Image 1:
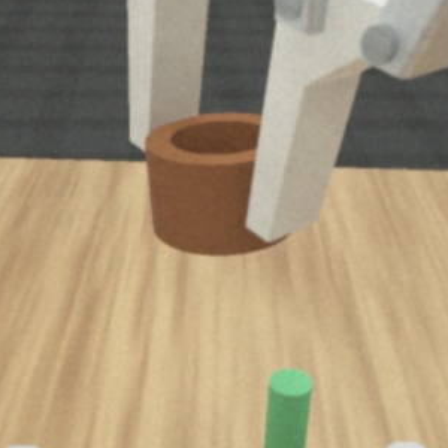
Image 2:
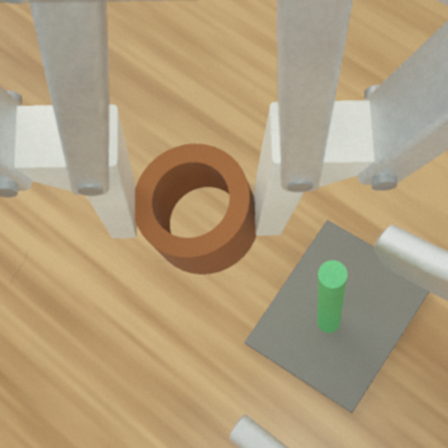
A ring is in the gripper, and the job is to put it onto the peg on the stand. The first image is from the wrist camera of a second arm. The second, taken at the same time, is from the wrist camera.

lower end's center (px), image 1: (224, 223)
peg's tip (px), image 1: (290, 381)
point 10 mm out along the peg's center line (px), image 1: (295, 330)
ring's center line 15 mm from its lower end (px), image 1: (221, 144)
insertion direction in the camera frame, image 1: [-0.03, 0.83, 0.56]
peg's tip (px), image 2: (332, 274)
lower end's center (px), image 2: (205, 221)
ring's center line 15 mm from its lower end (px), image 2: (191, 201)
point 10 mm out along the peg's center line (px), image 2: (333, 262)
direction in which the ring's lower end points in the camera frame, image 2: [0.20, 0.23, 0.95]
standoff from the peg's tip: 13 mm
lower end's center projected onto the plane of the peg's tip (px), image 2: (212, 239)
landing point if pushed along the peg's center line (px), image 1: (222, 284)
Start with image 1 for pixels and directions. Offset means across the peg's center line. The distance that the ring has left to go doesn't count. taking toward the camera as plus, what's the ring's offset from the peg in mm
-29 mm
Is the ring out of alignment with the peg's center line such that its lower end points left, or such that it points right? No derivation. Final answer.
right
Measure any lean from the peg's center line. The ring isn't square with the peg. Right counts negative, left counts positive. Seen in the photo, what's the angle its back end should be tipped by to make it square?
-4°
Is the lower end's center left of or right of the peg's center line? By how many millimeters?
left, 13 mm
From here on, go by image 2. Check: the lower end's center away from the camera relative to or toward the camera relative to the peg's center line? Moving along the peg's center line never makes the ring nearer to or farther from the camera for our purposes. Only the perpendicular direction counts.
away
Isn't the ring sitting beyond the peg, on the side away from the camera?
Yes
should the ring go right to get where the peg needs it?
yes
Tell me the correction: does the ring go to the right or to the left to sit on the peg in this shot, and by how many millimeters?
To the right, 28 millimeters
